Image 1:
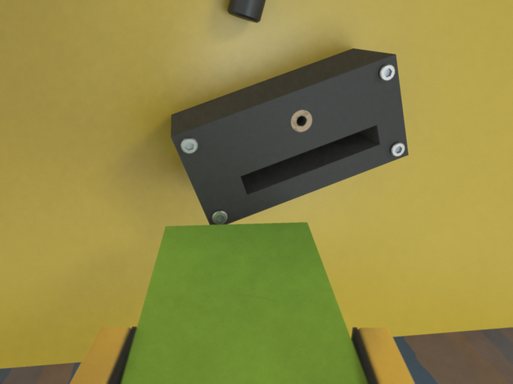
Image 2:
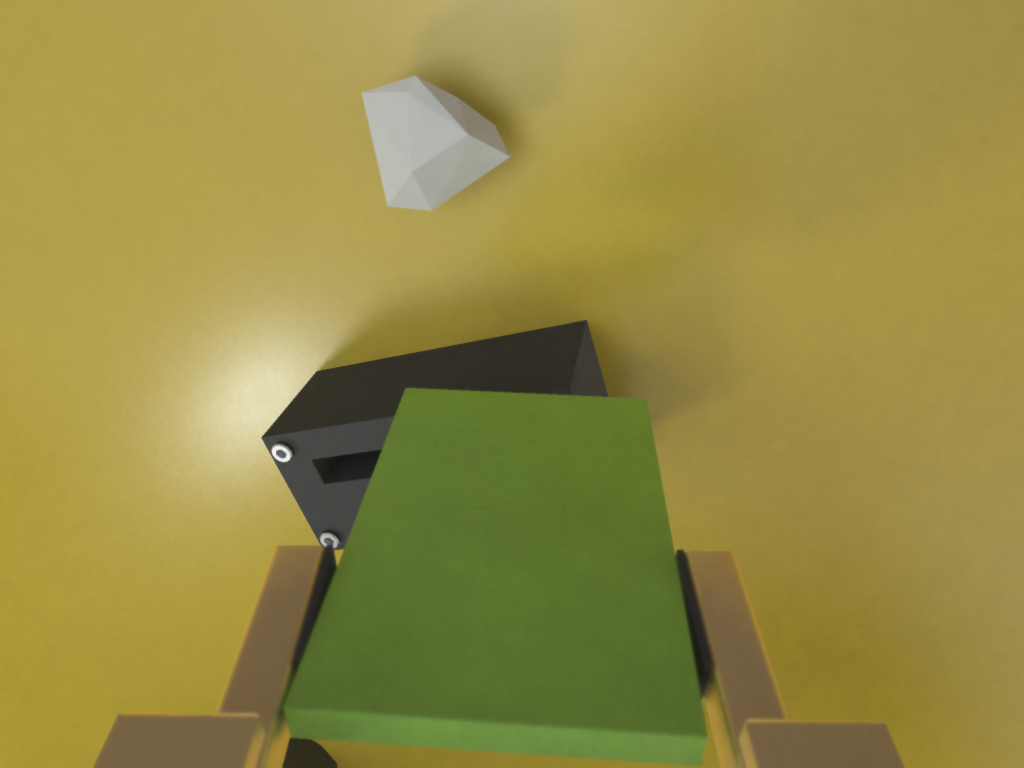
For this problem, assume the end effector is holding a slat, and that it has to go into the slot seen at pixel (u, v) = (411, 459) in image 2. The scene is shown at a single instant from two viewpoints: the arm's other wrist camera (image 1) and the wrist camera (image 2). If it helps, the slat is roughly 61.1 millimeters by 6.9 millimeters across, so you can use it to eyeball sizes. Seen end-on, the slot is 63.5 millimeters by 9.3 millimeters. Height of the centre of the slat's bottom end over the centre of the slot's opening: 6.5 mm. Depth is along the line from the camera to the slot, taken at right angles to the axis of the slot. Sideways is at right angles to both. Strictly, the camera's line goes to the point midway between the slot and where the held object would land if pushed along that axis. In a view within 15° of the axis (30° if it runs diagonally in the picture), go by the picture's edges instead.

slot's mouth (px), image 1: [311, 160]
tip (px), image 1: [237, 230]
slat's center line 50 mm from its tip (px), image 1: [241, 316]
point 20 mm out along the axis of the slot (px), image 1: [328, 177]
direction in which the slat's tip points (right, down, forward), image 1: [-0.07, -0.45, 0.89]
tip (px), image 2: [525, 404]
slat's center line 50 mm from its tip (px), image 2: [512, 536]
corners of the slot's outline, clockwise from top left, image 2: [311, 459], [508, 431], [518, 458], [324, 484]
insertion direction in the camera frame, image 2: [0.20, -0.52, 0.83]
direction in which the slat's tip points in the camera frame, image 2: [0.07, -0.50, 0.87]
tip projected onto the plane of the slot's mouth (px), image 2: [529, 391]
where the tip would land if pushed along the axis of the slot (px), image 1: [235, 223]

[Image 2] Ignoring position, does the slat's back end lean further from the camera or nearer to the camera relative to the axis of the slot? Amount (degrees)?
nearer, 4.5°

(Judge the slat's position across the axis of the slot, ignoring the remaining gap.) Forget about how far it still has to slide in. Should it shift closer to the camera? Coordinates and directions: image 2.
No

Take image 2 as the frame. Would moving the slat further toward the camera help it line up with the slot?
No

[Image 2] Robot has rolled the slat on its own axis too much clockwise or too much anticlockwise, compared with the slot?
clockwise

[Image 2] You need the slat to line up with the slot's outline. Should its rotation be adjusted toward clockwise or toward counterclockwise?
It should be adjusted toward counterclockwise.

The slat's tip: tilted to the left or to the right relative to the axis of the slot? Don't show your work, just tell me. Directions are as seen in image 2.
left

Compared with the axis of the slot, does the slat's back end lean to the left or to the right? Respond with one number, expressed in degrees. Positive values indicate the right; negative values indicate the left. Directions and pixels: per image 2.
6.3

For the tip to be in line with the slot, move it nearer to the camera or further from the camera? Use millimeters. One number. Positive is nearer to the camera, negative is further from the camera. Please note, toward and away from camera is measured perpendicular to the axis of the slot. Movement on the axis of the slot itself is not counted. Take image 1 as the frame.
8.1

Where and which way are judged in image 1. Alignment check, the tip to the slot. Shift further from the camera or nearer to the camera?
nearer
